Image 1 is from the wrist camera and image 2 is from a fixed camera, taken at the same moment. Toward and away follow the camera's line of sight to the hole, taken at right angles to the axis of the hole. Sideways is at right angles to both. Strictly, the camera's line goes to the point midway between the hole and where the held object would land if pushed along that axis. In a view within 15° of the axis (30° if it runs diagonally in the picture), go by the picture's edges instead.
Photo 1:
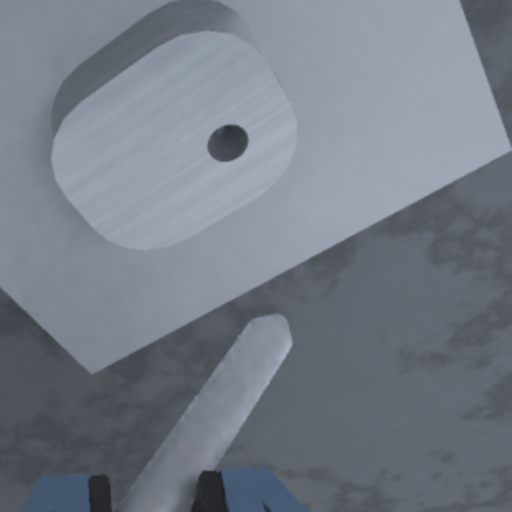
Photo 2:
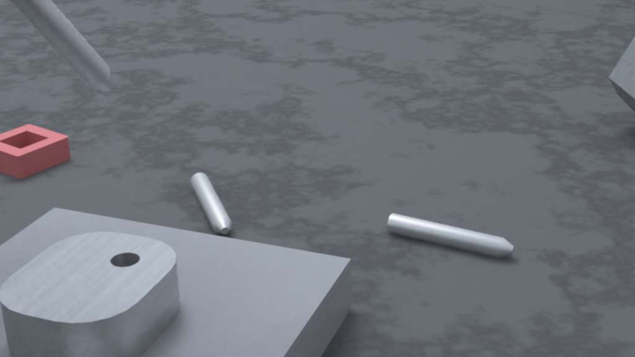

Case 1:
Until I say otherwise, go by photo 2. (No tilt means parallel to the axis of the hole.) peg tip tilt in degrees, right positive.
32
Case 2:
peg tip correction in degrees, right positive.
-32
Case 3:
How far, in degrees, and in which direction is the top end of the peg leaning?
32° to the left
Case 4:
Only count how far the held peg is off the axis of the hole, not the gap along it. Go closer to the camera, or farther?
Farther.
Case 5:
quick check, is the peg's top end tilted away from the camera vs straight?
no
